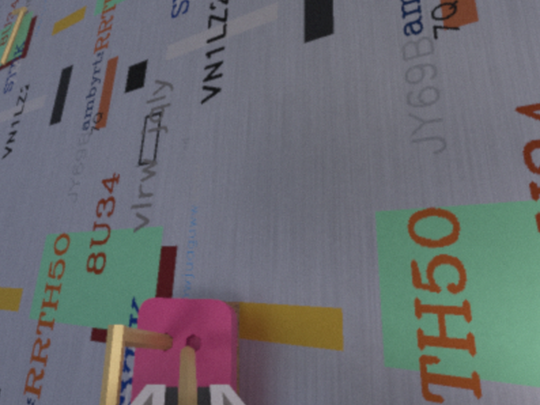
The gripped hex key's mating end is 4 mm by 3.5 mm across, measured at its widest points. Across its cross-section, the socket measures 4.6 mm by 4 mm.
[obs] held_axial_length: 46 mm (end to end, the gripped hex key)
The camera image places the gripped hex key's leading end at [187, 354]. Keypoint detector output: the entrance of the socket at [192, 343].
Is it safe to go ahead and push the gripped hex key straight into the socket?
Not yet. Swing the gripped hex key's back end 13 degrees left and 15 degrees up in the image, pivoting on its tip. Move the gripped hex key 2.0 mm left and 2.9 mm up in the image. Then slide it straight in.
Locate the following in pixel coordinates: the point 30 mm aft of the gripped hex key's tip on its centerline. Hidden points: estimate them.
[187, 395]
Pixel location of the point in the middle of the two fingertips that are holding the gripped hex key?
[187, 394]
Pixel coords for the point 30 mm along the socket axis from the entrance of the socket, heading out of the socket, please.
[163, 338]
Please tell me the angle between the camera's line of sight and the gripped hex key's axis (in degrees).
14 degrees
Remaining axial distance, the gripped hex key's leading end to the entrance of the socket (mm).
Can't tell exactly when looking along the axis: roughly 5 to 21 mm. A look from the side would help.
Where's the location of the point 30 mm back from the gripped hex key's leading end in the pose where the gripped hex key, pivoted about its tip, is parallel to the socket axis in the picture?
[152, 351]
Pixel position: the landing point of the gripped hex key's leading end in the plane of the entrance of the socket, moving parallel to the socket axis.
[200, 354]
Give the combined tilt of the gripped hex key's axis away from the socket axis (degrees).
20 degrees
